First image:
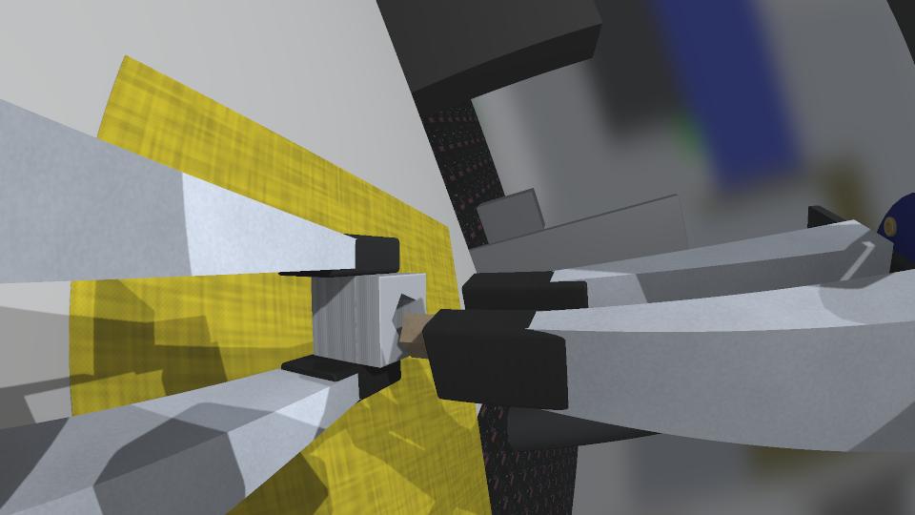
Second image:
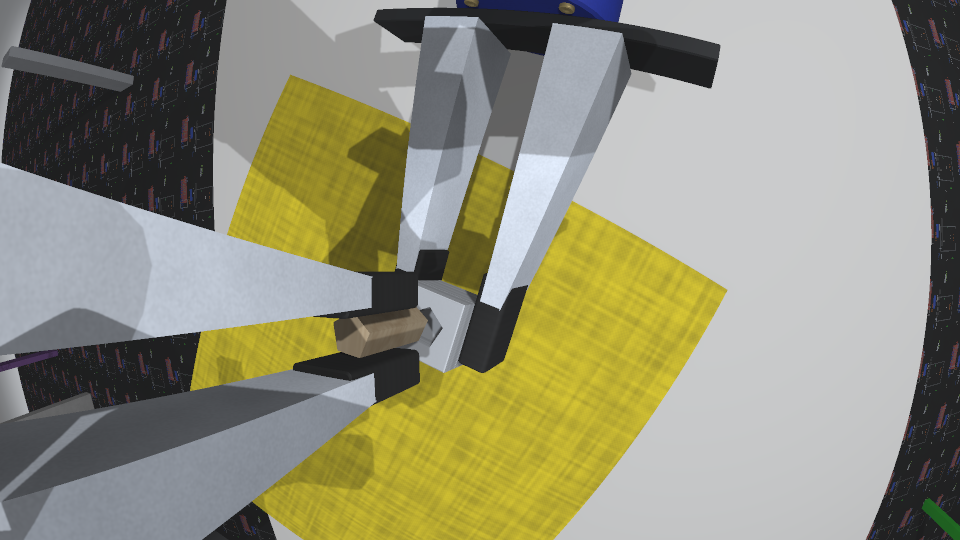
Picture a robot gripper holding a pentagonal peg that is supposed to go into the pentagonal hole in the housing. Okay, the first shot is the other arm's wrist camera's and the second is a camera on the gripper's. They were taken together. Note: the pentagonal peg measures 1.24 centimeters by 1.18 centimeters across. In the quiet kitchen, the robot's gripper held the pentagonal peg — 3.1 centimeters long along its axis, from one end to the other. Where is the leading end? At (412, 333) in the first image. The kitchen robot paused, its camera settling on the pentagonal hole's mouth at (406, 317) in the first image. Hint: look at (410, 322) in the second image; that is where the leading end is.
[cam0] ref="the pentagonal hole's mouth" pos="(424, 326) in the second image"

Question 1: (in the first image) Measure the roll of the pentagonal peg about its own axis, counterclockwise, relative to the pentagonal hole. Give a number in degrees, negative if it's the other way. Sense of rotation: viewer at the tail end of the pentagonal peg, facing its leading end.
10

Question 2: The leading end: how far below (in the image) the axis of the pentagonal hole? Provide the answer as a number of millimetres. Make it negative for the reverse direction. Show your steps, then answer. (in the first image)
Leading end at (412, 333), pentagonal hole at (406, 317)
Gap along the axis ≈ 1.9 mm
Pushed straight in, it lands at (406, 332)
Its miss has a component of 15.5 px toward the bottom of the picture
Scale that way ≈ 3.7 px/mm
Offset = 15.5 / 3.7 = 4.2 mm
So: 4.2

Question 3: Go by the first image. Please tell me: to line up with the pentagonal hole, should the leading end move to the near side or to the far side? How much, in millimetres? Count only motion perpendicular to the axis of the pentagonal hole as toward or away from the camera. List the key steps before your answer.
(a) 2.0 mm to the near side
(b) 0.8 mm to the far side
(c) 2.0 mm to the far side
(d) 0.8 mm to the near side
The first image: leading end at (412, 333), pentagonal hole at (406, 317)
The second image: leading end at (410, 322), pentagonal hole at (424, 326)
Let g be the gap along the axis, d the offset away from the first image's camera, and s the offset downward in the first image
s ≈ 4.2 mm
In the first image it looks 2.0 mm out along the axis: 0.85 g + 0.52 d - 0.01 s = 2.0
In the second image it looks -2.3 mm across the axis (down is positive): 0.72 d - 0.69 s = -2.3
Solving: g = 1.9 mm, d = 0.8 mm
So: d
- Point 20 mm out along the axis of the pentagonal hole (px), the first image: (475, 322)
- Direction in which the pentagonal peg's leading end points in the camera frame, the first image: [-0.90, 0.04, 0.43]
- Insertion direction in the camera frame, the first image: [-0.90, 0.00, 0.43]
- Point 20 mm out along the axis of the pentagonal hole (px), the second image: (387, 334)
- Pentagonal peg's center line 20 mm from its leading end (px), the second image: (374, 330)
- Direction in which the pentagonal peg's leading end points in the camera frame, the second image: [0.38, 0.00, 0.93]
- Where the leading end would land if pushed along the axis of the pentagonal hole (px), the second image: (413, 321)
